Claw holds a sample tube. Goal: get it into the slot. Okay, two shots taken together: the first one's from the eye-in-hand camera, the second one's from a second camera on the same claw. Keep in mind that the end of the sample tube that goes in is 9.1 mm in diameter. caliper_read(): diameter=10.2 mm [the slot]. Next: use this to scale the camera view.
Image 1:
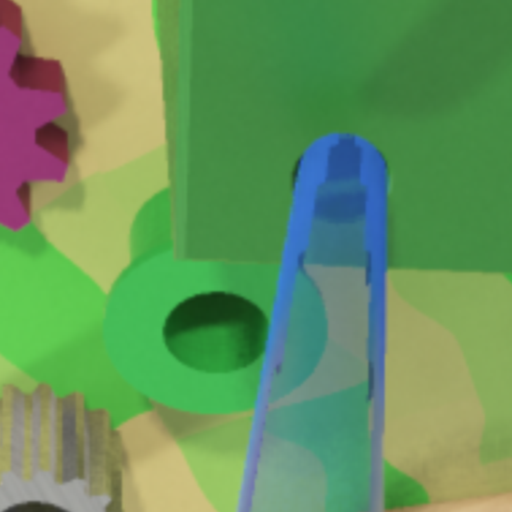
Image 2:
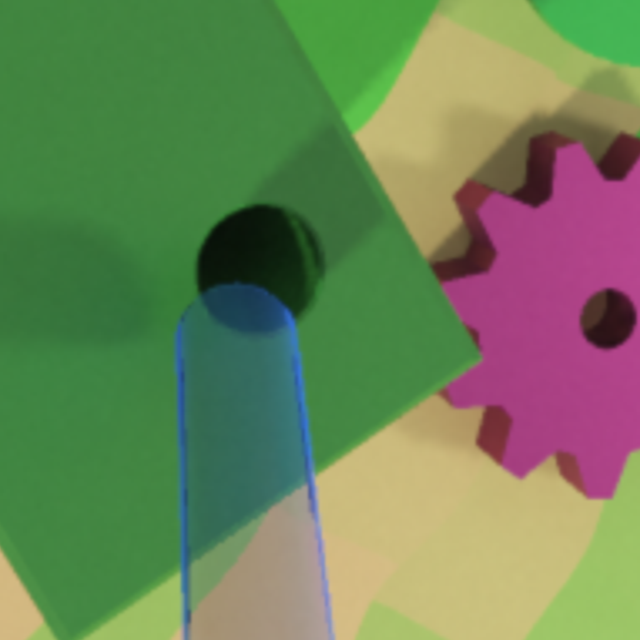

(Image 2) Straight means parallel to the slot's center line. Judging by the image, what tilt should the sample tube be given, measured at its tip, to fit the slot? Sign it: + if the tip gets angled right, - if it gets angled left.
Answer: -12°

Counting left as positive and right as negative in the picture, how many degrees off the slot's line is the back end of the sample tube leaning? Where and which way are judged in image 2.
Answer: 12°

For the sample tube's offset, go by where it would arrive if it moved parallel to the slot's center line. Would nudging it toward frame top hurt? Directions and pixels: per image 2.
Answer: No

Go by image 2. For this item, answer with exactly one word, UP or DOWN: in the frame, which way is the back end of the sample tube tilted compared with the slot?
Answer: DOWN

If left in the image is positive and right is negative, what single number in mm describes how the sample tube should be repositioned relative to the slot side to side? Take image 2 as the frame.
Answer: -3 mm
